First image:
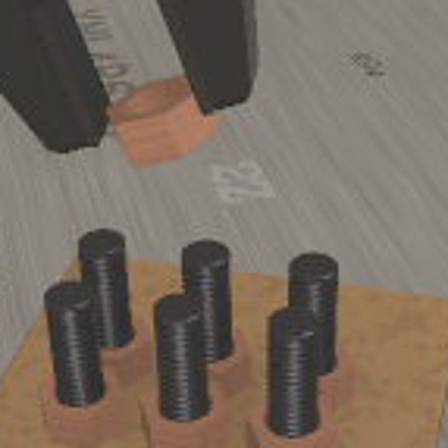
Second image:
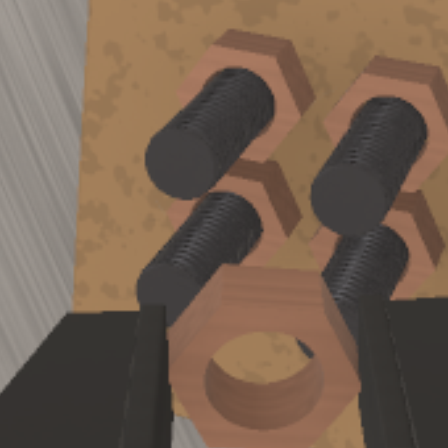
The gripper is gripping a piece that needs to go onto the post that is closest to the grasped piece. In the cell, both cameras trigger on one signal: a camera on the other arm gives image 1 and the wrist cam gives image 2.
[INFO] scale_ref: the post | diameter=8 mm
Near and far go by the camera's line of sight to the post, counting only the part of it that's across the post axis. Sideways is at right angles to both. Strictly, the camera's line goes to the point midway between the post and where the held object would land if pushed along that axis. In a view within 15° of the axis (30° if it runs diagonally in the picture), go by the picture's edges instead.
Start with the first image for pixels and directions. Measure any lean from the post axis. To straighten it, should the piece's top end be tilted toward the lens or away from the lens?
Toward the lens, 5 degrees.

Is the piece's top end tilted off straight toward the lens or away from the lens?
Away from the lens, 5 degrees.

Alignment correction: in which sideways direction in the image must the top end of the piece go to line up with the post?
Right
